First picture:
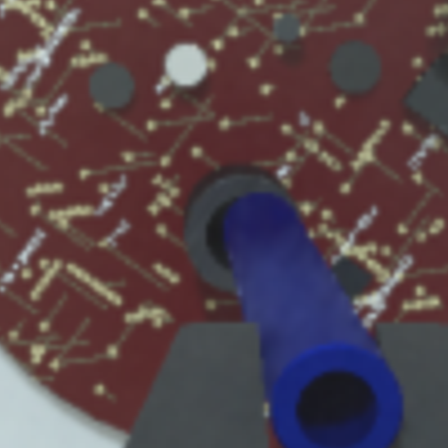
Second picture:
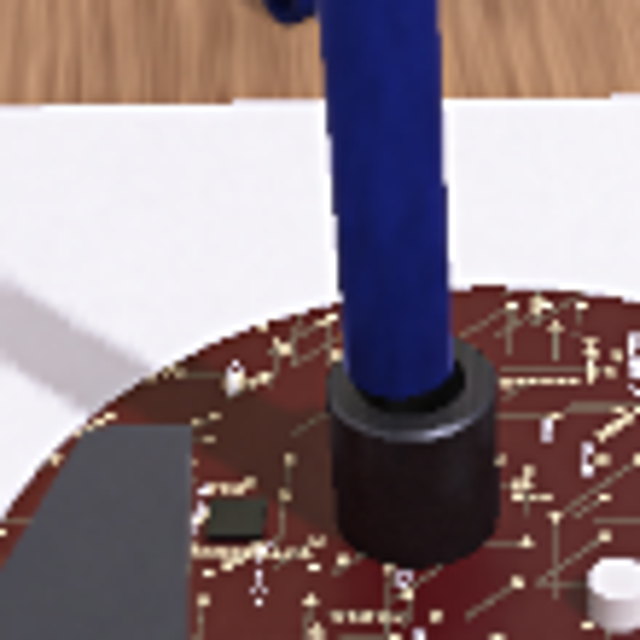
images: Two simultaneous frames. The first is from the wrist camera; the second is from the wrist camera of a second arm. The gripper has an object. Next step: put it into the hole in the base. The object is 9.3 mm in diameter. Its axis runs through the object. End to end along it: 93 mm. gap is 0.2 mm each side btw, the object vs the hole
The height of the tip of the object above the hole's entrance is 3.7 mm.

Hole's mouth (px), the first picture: (244, 235)
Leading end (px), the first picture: (261, 229)
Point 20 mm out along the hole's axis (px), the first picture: (252, 259)
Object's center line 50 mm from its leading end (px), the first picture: (291, 301)
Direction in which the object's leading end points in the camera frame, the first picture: [-0.01, -0.16, 0.99]
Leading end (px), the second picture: (398, 362)
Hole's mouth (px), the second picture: (410, 380)
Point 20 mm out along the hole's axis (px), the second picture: (401, 192)
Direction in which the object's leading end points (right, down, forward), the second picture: [0.08, 0.77, 0.63]
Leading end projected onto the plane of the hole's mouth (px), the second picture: (400, 395)
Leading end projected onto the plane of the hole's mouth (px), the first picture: (259, 225)

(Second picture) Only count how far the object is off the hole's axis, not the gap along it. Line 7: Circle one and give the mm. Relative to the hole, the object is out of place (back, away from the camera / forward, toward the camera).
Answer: Forward, toward the camera, 2.0 mm

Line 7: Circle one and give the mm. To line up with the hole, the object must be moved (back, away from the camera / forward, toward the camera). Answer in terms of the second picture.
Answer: Back, away from the camera, 2.0 mm
